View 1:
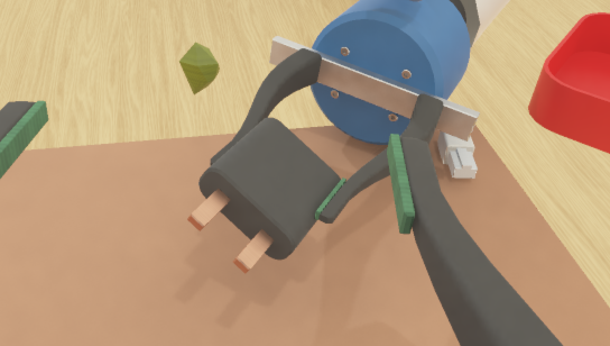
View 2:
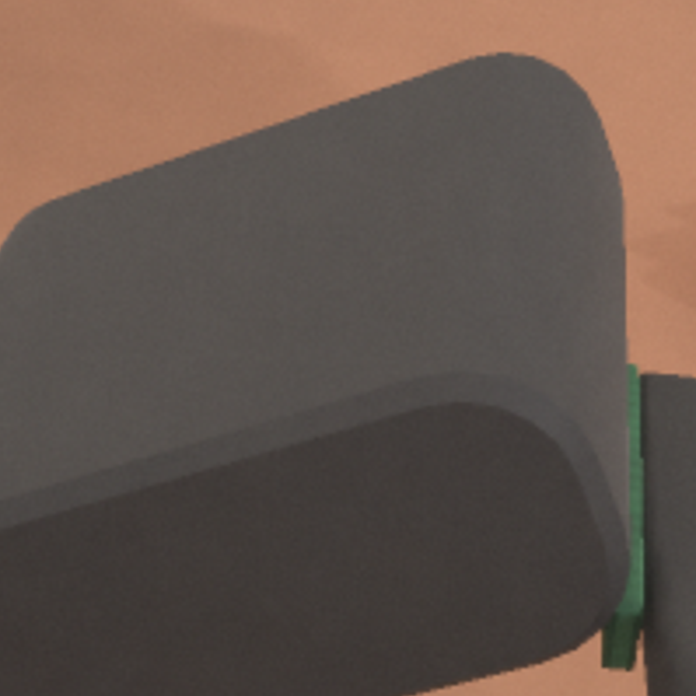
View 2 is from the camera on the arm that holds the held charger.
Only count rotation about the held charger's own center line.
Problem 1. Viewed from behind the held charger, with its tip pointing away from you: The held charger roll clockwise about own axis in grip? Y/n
no

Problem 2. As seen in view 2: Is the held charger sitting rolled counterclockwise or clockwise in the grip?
counterclockwise

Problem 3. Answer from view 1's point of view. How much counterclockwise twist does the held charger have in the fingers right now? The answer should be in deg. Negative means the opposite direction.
-24

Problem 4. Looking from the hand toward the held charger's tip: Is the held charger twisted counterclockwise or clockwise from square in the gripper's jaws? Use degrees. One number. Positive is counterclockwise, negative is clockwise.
24

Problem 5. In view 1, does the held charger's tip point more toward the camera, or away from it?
toward
